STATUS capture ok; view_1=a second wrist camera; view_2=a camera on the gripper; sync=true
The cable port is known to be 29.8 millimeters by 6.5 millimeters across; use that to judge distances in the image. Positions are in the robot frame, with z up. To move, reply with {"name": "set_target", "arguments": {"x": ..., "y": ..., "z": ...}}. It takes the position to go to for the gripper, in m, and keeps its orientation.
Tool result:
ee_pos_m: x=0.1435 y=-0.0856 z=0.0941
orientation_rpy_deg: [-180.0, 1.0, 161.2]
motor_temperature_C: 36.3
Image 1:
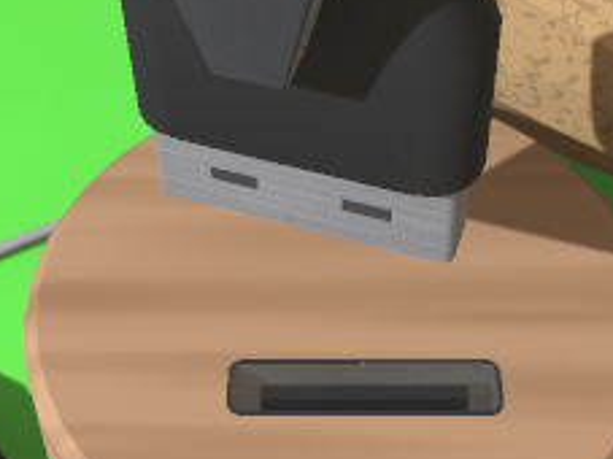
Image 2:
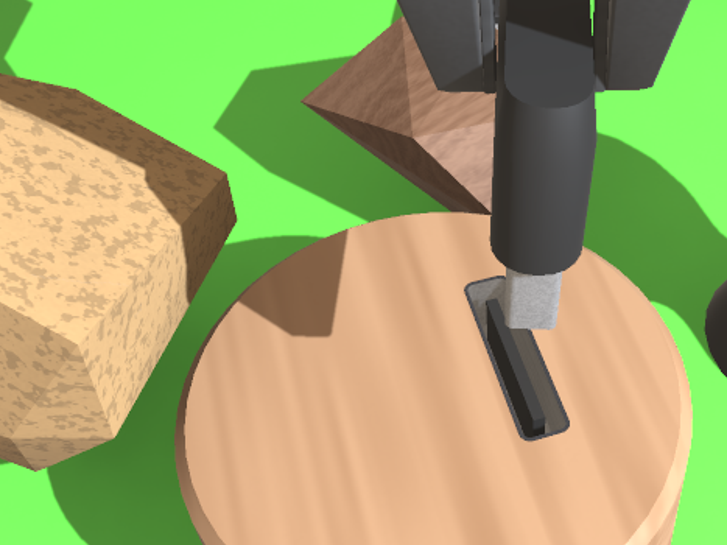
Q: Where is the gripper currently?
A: x=0.1435 y=-0.0856 z=0.0941
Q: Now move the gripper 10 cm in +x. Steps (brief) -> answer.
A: Now at x=0.1435 y=-0.0856 z=0.0941
Move by x=0.1000 y=0.0000 z=0.0000
x: 0.1435 + 0.1000 = 0.2435
y: -0.0856 + 0.0000 = -0.0856
z: 0.0941 + 0.0000 = 0.0941
=> {"name": "set_target", "arguments": {"x": 0.2435, "y": -0.0856, "z": 0.0941}}
